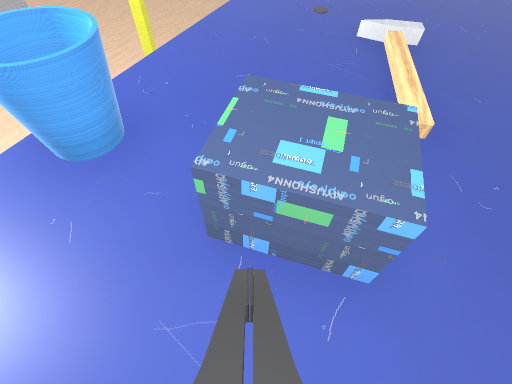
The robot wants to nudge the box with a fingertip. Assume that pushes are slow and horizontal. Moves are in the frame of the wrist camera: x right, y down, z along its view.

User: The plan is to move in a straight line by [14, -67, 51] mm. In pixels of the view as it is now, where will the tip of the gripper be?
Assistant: [274, 140]

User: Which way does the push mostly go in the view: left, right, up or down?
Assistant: up

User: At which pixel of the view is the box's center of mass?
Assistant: [305, 175]

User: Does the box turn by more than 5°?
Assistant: Yes
